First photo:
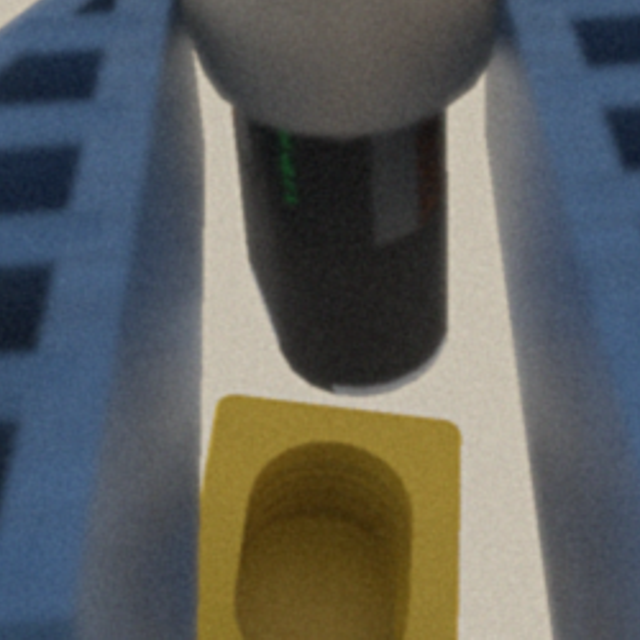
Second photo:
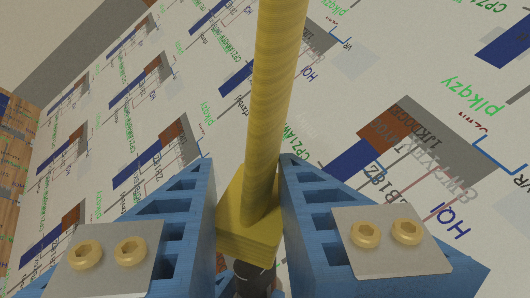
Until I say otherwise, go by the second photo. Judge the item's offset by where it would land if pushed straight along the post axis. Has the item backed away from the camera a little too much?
No

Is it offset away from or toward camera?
Toward

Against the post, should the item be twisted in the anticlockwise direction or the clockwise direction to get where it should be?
clockwise

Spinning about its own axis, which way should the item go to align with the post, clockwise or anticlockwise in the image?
It should go clockwise.

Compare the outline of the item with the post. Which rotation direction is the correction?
Clockwise

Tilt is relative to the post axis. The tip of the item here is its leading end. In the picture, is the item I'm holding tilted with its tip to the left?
Yes

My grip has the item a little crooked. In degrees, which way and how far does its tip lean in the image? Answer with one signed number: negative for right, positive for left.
8°

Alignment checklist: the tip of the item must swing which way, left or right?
right

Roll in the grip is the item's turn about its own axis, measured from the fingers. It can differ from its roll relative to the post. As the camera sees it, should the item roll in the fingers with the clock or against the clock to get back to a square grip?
against the clock

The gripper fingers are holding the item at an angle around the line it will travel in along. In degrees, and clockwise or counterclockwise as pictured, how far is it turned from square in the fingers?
23 degrees, clockwise

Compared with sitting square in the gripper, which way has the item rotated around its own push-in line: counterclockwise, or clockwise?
It has rotated clockwise, by 23 degrees.

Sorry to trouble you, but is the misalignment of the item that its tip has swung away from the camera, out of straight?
Yes

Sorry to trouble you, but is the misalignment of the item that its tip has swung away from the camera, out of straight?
Yes

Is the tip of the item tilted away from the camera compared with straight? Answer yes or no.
yes
